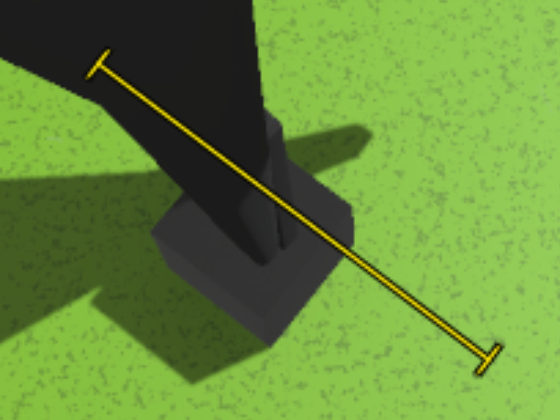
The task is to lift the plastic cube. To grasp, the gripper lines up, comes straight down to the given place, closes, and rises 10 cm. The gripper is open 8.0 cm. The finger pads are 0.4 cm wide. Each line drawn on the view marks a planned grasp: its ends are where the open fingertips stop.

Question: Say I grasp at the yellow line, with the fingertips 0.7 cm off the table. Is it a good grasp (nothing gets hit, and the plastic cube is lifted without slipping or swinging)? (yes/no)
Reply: yes
